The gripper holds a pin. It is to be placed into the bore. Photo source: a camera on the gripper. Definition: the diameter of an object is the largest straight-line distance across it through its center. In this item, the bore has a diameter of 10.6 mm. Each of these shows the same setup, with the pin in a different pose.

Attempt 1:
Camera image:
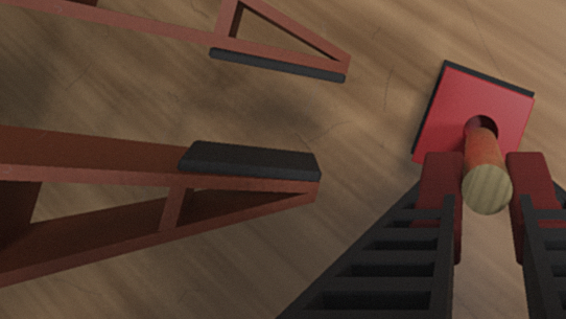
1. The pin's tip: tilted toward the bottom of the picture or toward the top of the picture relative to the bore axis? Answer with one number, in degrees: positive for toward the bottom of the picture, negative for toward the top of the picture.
-2
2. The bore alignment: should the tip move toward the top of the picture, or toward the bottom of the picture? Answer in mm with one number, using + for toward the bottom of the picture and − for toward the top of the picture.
-2
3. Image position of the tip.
(481, 143)
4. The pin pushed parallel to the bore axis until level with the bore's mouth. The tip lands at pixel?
(480, 139)

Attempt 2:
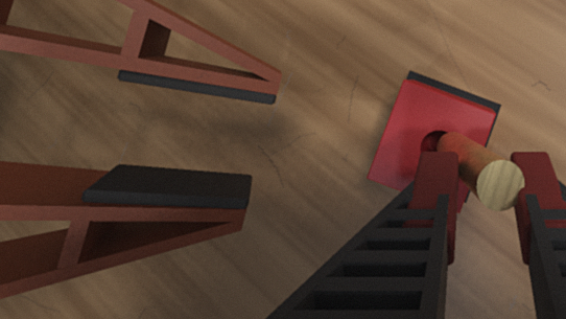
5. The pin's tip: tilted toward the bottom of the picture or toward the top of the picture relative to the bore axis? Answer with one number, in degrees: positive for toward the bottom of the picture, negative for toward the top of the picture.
0
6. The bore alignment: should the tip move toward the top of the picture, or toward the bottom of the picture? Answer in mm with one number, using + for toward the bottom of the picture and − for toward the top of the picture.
1
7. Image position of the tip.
(452, 147)
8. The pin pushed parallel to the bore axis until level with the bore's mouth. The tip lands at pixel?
(453, 145)

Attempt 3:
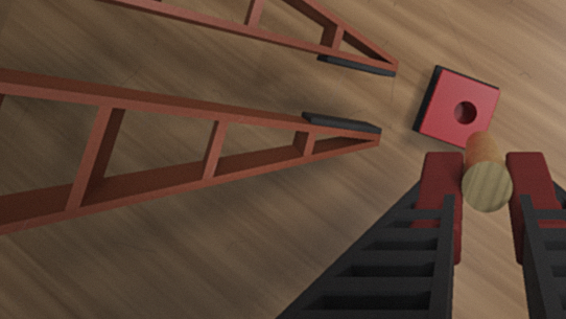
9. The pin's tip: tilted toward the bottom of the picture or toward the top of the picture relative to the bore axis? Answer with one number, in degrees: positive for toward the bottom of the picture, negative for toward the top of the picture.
-1
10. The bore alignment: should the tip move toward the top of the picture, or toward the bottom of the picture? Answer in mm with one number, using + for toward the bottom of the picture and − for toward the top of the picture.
-5
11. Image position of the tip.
(480, 146)
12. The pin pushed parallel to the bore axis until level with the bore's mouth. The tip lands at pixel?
(459, 124)

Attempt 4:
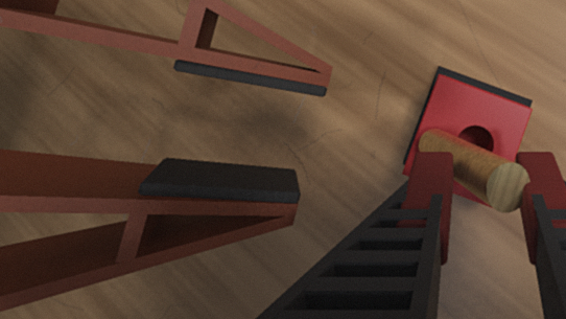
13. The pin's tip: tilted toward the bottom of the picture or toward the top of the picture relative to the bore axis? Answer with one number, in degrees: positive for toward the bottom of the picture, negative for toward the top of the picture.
-2
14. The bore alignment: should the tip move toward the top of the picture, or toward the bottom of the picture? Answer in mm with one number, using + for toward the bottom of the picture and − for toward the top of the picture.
0
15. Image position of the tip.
(434, 144)
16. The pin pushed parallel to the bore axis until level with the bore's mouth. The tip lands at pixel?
(435, 142)
